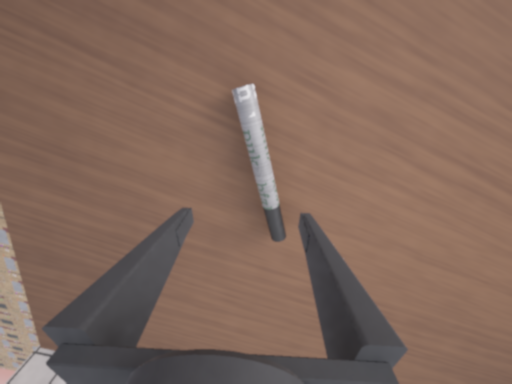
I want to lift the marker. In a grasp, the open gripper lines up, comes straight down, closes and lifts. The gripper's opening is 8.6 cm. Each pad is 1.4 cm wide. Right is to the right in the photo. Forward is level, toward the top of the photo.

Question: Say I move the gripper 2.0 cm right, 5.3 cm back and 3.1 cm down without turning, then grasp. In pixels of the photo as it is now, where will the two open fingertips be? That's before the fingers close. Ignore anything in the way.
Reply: (228, 239) and (307, 242)

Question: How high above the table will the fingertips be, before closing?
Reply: 0.5 cm

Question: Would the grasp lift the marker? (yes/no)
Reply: no
